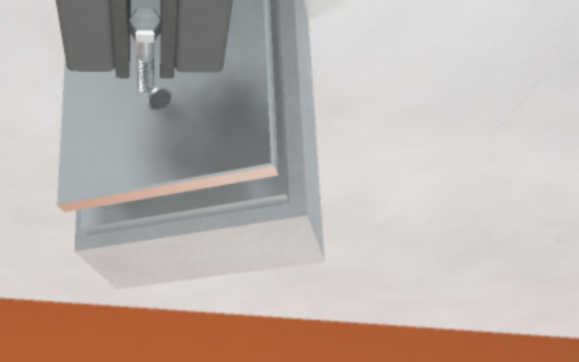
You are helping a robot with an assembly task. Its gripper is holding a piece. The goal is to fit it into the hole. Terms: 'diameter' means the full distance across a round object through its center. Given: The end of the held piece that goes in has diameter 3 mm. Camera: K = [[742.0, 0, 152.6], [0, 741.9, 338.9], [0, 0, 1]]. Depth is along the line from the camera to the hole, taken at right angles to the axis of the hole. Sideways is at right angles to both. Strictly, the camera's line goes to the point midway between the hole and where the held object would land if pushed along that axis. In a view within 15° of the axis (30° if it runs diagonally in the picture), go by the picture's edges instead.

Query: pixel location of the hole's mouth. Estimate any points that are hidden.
(159, 98)
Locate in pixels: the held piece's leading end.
(145, 87)
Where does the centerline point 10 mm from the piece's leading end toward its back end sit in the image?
(145, 48)
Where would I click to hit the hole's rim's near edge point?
(163, 106)
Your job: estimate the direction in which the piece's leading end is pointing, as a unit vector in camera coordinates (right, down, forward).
[0.00, 0.29, 0.96]
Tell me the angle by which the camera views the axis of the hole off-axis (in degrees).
40
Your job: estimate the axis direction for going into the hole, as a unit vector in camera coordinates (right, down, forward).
[0.35, 0.29, 0.89]
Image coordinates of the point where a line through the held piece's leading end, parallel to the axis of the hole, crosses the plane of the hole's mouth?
(150, 94)
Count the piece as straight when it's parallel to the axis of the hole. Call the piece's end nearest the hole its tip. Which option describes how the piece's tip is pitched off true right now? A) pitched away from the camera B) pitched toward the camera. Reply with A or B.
A
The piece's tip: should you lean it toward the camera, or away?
toward
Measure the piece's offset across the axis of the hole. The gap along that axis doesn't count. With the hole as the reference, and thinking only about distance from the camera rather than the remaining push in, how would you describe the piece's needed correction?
Closer to the camera
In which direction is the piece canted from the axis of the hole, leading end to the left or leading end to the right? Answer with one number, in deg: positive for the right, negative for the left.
-18
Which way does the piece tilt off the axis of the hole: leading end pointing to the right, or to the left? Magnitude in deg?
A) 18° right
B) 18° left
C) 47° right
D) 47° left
B
